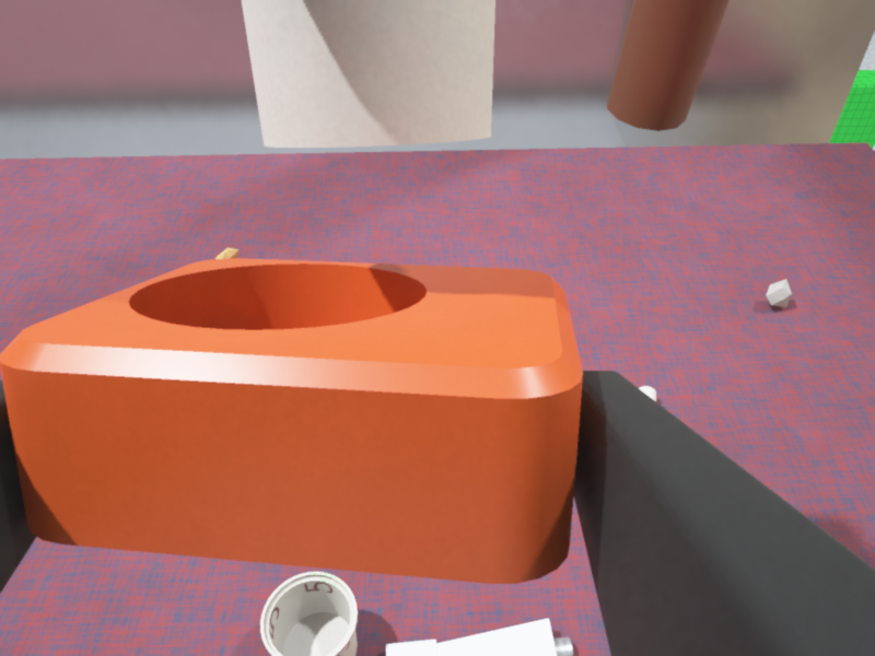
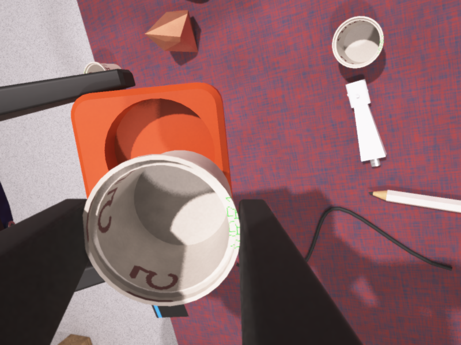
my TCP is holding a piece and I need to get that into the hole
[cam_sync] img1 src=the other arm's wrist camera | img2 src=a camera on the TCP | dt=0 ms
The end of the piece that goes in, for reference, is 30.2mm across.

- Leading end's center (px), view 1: [378, 140]
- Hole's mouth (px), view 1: [284, 290]
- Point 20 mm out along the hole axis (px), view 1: [276, 133]
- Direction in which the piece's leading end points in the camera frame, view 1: [0.04, 0.95, 0.31]
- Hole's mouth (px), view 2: [159, 154]
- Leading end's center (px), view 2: [181, 200]
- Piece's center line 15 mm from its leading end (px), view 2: [171, 215]
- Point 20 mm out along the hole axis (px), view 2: [147, 167]
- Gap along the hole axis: 19 mm
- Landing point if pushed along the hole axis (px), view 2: [188, 183]
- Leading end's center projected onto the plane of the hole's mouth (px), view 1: [380, 280]

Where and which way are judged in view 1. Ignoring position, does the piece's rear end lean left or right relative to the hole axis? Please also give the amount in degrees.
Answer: Left, 3°

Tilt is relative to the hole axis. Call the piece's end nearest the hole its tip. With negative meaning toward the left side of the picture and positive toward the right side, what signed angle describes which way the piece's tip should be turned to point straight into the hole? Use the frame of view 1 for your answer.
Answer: -3°

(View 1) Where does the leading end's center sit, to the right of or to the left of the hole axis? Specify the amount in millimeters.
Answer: Right, 13 mm

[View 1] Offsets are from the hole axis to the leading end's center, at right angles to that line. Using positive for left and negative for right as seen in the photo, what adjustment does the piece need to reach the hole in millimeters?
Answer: +13 mm

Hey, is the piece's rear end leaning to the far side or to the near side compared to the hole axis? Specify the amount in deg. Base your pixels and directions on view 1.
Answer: Near side, 1°

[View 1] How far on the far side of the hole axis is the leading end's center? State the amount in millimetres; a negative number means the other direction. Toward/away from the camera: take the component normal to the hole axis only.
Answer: +5
